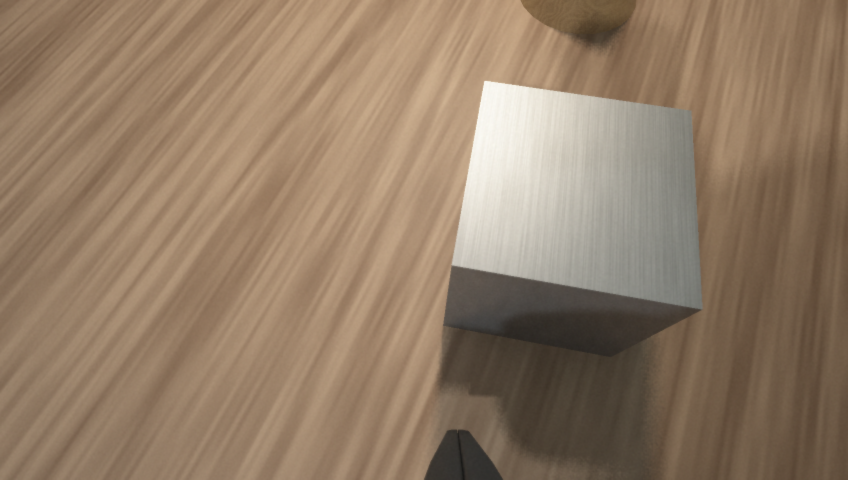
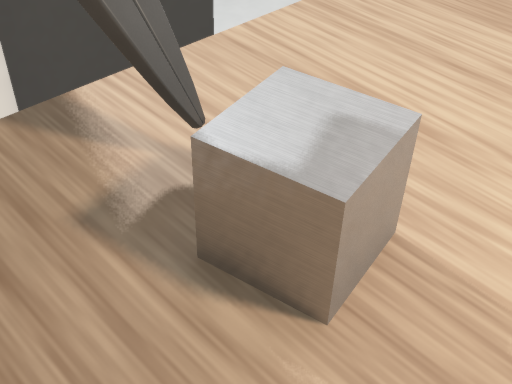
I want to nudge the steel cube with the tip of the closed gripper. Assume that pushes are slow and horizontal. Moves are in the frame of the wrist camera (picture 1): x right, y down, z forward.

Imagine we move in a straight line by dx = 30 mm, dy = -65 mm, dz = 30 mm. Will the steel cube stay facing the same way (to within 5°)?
No

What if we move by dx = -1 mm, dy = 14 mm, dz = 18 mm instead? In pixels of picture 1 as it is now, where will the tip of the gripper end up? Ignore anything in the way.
[450, 453]

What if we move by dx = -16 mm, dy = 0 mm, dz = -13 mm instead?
[403, 454]

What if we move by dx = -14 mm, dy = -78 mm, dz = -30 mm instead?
[408, 169]

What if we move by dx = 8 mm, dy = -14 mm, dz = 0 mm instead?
[482, 388]

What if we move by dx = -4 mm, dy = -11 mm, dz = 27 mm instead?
[440, 374]
